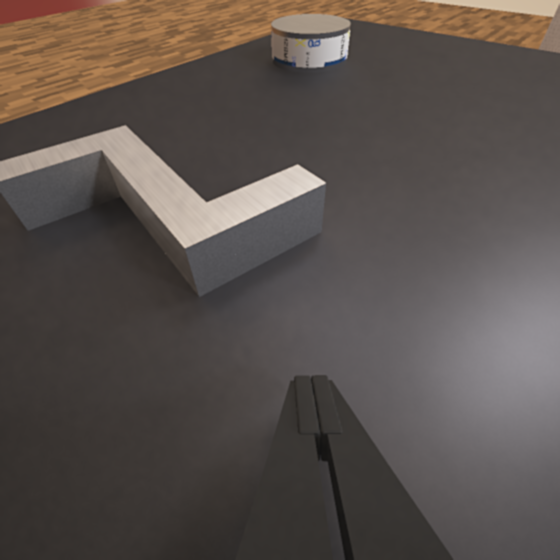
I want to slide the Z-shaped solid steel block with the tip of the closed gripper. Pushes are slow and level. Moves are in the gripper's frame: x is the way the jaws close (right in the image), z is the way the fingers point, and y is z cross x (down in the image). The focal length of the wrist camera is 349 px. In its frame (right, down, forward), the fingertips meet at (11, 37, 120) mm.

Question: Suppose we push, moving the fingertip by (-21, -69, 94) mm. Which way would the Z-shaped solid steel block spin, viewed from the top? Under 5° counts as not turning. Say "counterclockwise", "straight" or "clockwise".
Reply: counterclockwise

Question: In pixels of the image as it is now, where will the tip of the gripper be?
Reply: (260, 193)

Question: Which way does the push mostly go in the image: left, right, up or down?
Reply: up
